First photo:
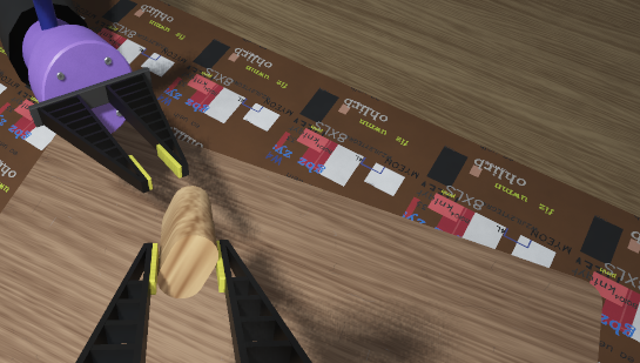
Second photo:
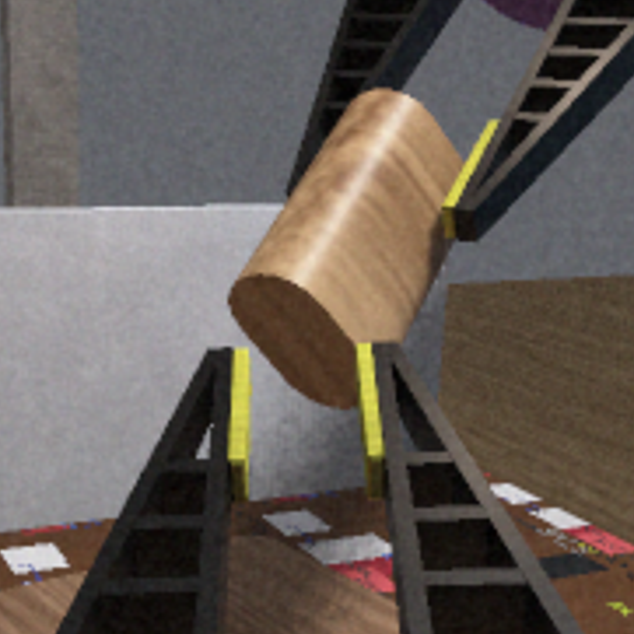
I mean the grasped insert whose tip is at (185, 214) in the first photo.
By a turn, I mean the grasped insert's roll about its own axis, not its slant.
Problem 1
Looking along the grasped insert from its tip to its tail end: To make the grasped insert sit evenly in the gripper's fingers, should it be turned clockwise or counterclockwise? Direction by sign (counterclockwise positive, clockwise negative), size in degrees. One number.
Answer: -28
